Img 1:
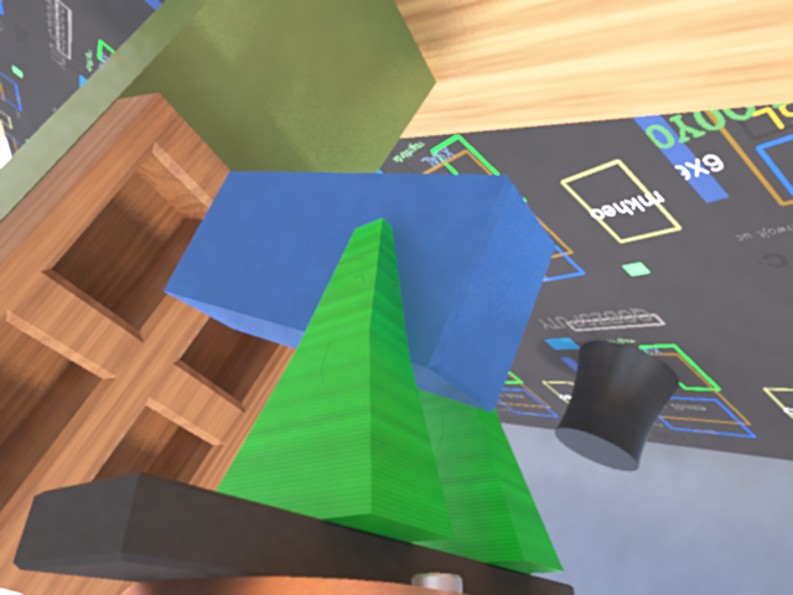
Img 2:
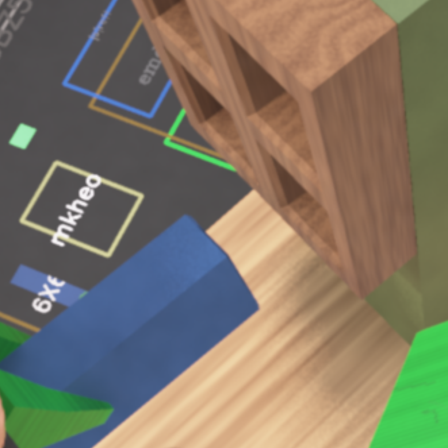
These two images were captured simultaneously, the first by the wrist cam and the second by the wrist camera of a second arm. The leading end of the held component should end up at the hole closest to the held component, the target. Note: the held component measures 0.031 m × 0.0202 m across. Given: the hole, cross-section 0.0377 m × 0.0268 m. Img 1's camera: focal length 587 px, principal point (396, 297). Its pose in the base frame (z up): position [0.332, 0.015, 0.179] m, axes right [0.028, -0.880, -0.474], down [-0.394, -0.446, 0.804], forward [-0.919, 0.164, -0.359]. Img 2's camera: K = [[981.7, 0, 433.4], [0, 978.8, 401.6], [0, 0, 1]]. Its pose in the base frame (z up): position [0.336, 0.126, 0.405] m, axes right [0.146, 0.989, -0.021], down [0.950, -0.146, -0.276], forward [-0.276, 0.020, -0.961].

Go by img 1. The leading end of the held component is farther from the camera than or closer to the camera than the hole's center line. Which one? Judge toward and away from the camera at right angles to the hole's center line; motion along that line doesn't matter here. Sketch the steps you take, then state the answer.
Img 1: tip at (229, 251), hole at (149, 244)
Img 2: tip at (226, 261), hole at (302, 209)
Let g be the gap along the axis, d the offset away from img 1's camera, and s the offset downward in img 1
s ≈ -1.7 mm
In img 1 it looks 17.3 mm out along the axis: 0.44 g + 0.9 d + 0.01 s = 17.3
In img 2 it looks 27.1 mm out along the axis: 0.98 g + 0.16 d - 0.11 s = 27.1
Solving: g = 26.4 mm, d = 6.3 mm
Final answer: Farther
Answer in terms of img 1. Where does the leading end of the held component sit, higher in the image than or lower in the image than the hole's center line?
Higher
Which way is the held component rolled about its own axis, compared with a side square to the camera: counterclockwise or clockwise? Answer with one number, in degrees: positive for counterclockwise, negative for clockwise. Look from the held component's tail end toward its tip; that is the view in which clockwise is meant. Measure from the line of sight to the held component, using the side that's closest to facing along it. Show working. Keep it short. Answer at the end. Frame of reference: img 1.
Across its tip, its midline runs from (199, 306) to (256, 199)
Square to the camera, that would run from (219, 312) to (239, 190)
So it's rolled about 21° clockwise
Final answer: -21
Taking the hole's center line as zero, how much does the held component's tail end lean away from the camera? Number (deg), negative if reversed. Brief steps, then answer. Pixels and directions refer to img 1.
If it were straight, the held component would be seen about 33° from end-on
It's seen about 33° from end-on
Its tail end leans 33 - 33 = 0°
Final answer: 0
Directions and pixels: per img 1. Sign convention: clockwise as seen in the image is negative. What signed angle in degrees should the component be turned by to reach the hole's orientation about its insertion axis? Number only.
-9
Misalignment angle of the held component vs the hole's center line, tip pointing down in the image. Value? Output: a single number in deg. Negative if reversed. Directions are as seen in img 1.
0
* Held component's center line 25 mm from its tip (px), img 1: (295, 262)
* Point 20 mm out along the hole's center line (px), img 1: (188, 251)
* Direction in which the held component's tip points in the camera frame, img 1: [-0.74, -0.15, 0.65]
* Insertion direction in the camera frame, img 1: [-0.74, -0.15, 0.65]
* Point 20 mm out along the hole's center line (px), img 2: (249, 252)
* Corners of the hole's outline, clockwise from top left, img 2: (260, 146), (323, 210), (339, 266), (283, 209)
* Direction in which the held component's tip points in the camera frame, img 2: [0.74, -0.65, 0.17]
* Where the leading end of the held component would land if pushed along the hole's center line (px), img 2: (294, 206)
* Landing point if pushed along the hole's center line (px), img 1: (173, 241)
